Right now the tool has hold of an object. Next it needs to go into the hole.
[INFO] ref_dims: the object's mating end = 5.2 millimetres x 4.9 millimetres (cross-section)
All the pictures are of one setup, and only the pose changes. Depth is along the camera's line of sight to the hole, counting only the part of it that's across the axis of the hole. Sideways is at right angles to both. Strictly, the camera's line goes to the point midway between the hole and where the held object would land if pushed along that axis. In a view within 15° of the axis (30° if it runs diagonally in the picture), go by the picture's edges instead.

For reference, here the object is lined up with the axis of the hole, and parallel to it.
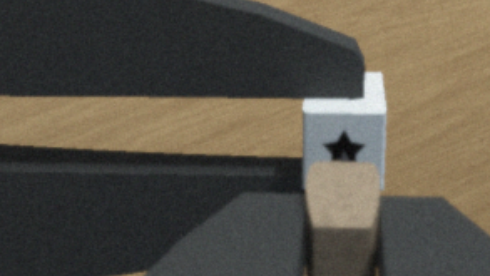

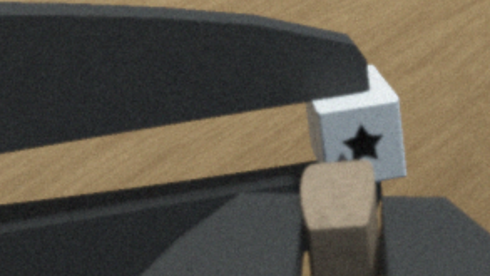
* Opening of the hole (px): (363, 145)
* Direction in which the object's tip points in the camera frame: [0.01, -0.26, 0.96]
